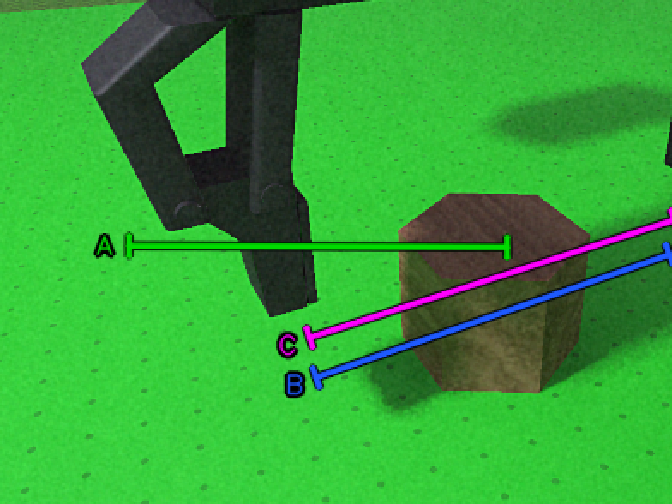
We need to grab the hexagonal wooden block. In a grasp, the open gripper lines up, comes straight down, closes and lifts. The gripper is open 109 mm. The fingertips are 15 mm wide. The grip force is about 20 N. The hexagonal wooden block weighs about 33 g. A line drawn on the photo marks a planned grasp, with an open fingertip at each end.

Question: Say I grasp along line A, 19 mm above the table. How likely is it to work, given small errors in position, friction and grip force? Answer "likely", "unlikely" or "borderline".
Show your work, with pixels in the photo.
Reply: Open fingertips: [129, 245] and [507, 247]
Way in: a finger hits the hexagonal wooden block at [514, 195].
Answer: unlikely
